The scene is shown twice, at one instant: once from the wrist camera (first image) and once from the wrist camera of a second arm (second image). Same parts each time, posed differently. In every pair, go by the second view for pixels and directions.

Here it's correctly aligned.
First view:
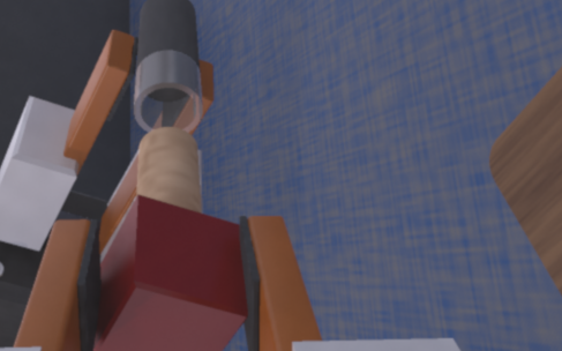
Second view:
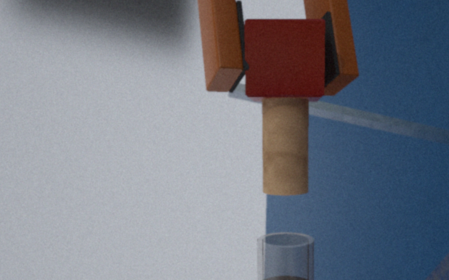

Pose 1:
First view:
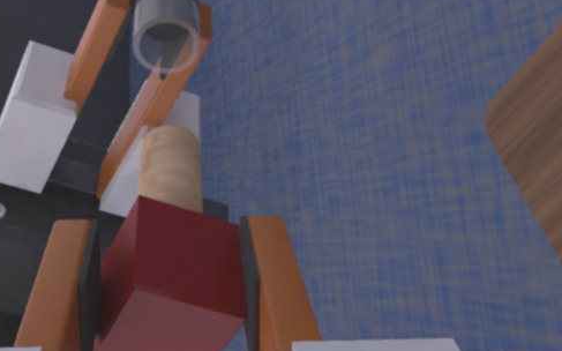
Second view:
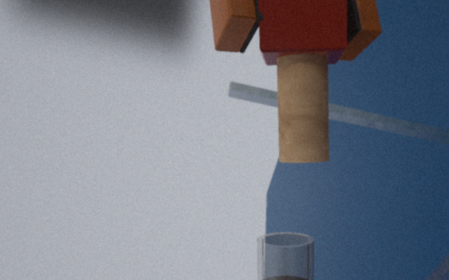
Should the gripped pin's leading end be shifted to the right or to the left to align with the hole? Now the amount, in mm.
4 mm left
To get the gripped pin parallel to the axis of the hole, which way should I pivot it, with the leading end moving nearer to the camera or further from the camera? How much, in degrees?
1 degree further
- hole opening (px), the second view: [285, 239]
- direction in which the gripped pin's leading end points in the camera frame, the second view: [0.02, 0.99, 0.11]

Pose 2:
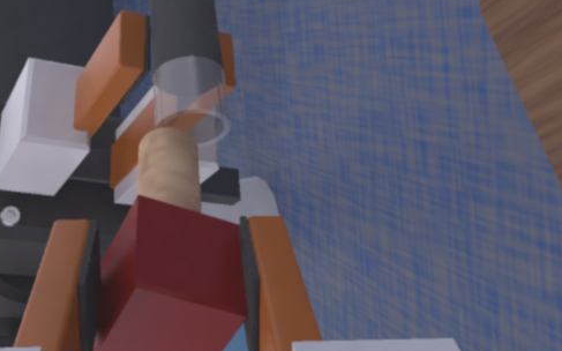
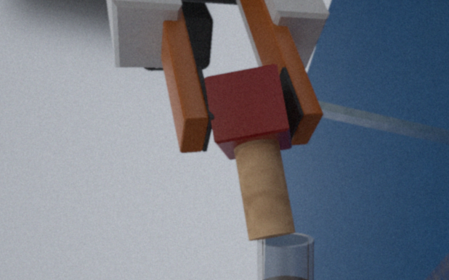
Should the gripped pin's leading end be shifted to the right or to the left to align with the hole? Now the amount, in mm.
3 mm right
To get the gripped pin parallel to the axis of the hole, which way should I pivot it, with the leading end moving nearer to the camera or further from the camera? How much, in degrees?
18 degrees further
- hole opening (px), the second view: [285, 239]
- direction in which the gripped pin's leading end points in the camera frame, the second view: [0.18, 0.97, -0.18]

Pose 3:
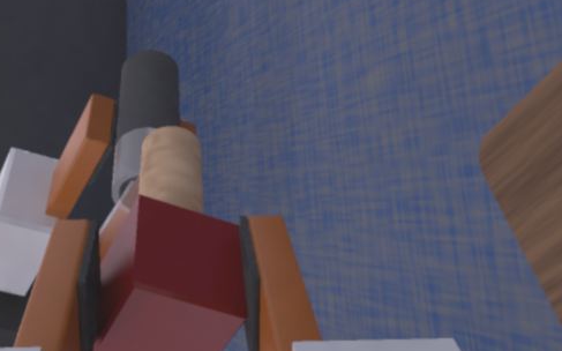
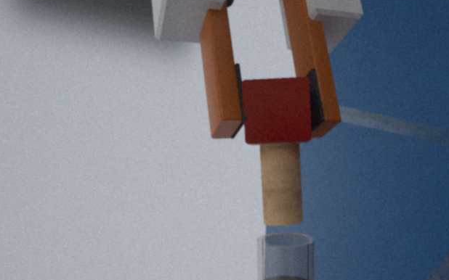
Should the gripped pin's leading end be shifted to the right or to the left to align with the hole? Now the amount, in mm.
1 mm right
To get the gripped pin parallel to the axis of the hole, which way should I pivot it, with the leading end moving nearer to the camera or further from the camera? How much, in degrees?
3 degrees further
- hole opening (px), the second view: [285, 239]
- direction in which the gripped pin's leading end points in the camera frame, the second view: [0.05, 1.00, 0.06]

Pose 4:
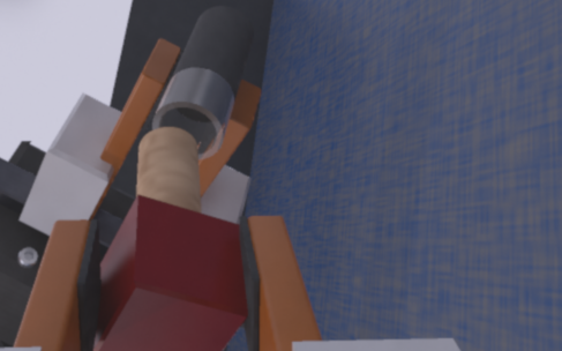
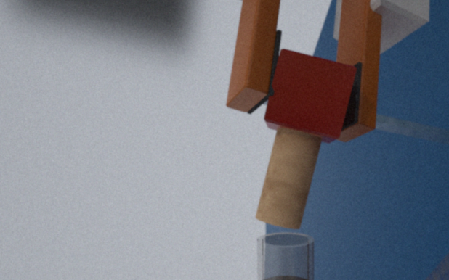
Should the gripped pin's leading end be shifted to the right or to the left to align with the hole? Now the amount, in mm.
2 mm right
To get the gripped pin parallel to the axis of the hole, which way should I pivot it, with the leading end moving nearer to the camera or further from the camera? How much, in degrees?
5 degrees further
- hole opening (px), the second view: [285, 239]
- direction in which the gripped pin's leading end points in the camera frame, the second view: [-0.24, 0.97, 0.02]
